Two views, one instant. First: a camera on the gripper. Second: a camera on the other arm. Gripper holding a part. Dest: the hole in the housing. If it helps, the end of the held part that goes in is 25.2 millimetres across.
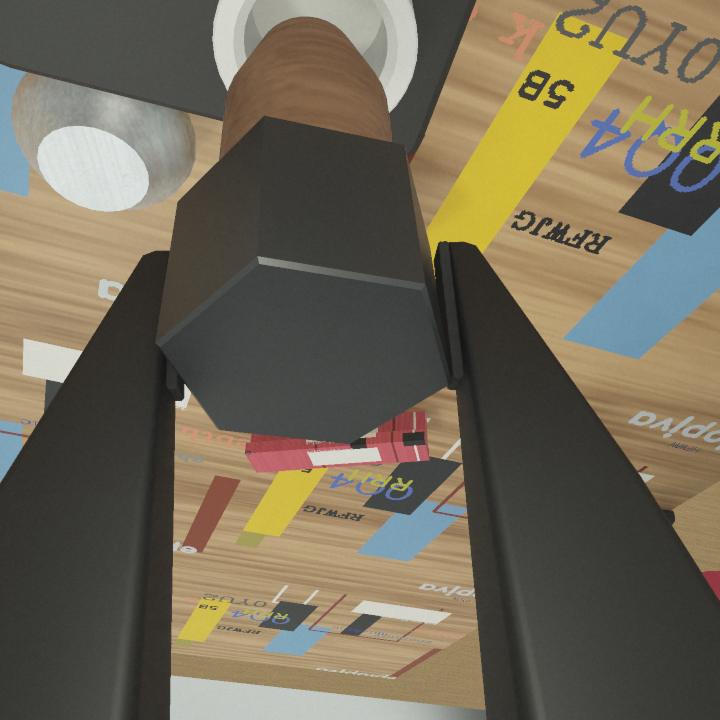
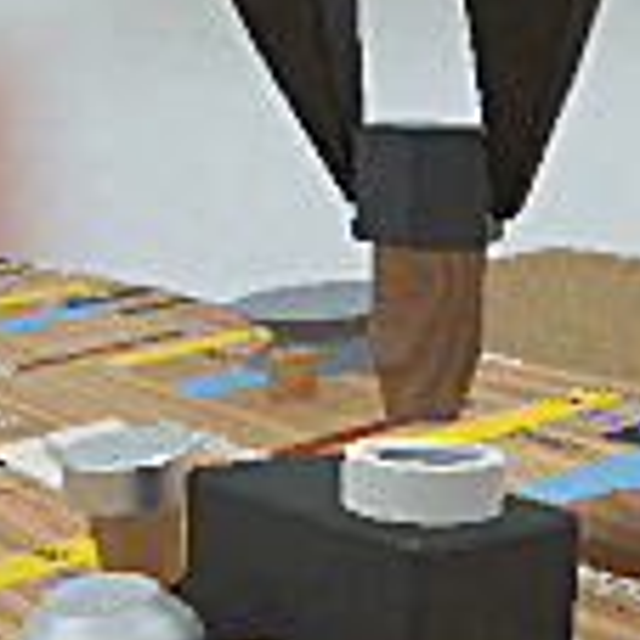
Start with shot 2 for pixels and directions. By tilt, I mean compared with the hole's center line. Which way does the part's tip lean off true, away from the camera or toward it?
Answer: Away

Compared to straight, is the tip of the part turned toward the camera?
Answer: No

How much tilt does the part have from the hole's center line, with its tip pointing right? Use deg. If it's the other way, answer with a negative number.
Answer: 1

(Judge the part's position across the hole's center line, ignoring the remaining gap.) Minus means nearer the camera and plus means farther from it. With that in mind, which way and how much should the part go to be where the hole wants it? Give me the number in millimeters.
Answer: -1.5 mm

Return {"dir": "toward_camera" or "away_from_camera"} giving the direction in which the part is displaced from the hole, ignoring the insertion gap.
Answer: {"dir": "away_from_camera"}
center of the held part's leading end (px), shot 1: (306, 66)
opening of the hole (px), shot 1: (315, 50)
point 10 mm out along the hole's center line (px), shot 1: (314, 76)
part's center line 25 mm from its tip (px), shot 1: (307, 155)
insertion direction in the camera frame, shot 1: [-0.02, -0.71, 0.71]
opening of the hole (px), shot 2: (424, 451)
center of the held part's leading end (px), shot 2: (423, 415)
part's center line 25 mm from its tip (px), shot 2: (426, 306)
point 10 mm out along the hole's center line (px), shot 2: (427, 408)
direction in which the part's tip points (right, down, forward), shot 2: [-0.05, 0.97, 0.23]
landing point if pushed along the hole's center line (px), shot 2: (421, 450)
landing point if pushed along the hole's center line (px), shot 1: (307, 45)

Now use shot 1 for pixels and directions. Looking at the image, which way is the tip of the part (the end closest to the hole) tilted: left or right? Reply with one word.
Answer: left

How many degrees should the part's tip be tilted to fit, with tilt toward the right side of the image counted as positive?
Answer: 2°
